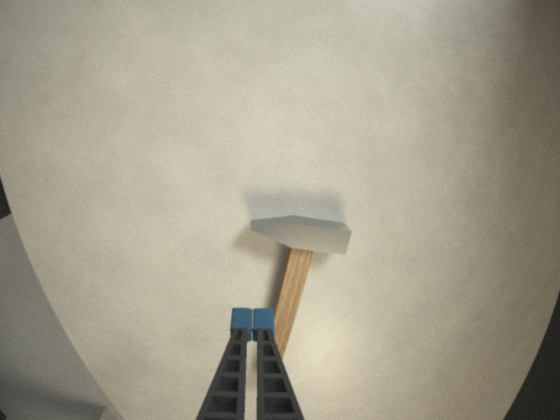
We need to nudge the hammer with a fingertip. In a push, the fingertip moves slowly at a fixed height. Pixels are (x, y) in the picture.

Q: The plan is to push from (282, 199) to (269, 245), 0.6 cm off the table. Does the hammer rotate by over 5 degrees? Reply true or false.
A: true
